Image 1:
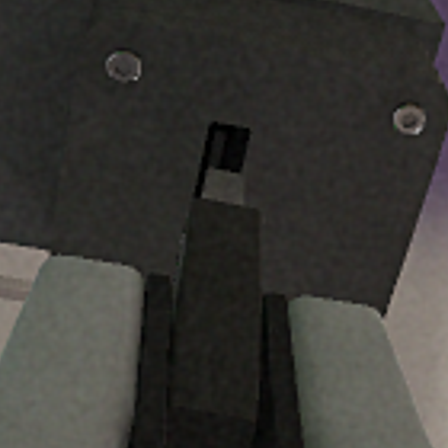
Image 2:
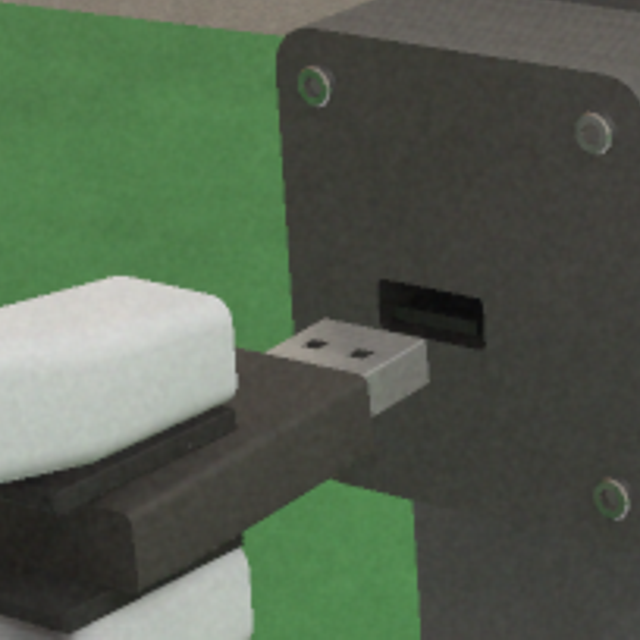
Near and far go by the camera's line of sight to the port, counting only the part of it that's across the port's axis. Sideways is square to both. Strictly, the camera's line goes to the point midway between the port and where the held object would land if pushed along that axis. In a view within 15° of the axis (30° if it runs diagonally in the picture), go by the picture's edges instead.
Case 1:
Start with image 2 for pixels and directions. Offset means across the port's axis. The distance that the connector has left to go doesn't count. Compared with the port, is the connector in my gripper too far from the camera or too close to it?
It's too close to the camera.

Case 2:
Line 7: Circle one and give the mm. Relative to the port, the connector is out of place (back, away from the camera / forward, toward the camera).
Forward, toward the camera, 1 mm

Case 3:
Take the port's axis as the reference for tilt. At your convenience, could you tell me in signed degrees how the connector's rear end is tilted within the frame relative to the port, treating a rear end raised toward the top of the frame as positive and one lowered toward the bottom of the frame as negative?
-3°

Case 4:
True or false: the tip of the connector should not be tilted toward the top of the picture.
True

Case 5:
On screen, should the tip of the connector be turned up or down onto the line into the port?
down

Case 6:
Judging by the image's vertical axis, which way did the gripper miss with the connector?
Down
